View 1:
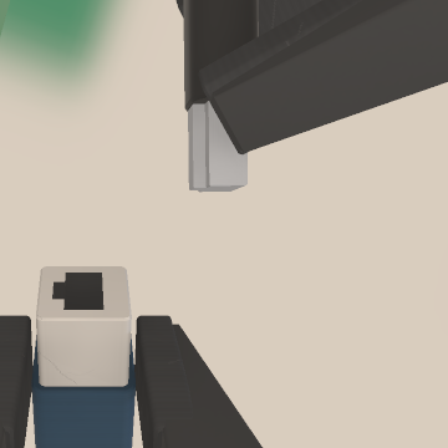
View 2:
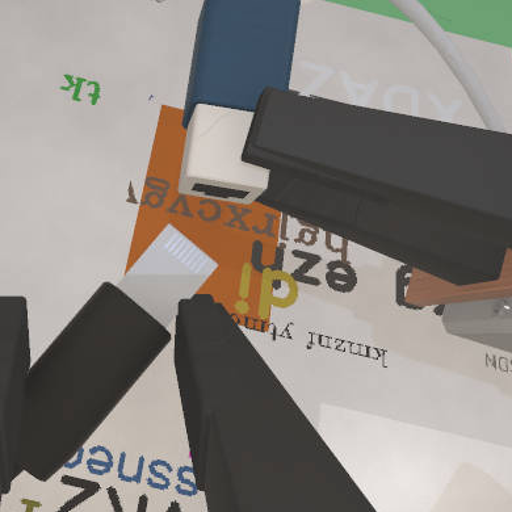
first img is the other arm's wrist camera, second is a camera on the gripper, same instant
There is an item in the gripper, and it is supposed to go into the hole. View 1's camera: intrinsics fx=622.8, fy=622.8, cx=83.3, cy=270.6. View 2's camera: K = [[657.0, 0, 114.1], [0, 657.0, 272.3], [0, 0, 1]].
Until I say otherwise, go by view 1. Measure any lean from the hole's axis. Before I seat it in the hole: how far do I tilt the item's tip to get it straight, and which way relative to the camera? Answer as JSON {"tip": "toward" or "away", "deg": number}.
{"tip": "away", "deg": 31}
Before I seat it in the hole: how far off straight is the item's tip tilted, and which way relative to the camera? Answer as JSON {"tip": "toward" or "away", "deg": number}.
{"tip": "toward", "deg": 31}
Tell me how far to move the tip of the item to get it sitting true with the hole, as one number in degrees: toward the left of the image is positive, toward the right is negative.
5°
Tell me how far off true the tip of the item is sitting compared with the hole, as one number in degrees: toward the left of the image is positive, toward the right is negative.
-5°
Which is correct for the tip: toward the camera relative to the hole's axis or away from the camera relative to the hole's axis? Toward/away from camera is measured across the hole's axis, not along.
away
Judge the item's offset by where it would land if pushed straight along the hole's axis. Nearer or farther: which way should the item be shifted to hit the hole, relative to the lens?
Nearer
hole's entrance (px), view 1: [83, 290]
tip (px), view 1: [221, 188]
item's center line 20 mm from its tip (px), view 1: [220, 78]
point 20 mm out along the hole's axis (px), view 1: [83, 193]
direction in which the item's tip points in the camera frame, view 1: [0.02, 1.00, 0.03]
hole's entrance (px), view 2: [219, 191]
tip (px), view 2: [191, 246]
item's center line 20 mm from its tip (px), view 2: [121, 329]
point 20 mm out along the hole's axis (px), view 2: [206, 278]
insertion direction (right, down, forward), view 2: [0.16, -0.98, 0.11]
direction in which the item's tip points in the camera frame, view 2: [0.65, -0.76, 0.07]
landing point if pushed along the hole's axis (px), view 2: [205, 154]
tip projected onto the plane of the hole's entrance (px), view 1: [210, 269]
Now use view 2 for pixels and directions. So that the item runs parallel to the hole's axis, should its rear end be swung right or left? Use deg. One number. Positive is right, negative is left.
31
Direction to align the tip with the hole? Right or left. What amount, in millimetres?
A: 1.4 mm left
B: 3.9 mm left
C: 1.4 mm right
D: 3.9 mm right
D
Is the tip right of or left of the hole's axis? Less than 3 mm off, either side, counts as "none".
left
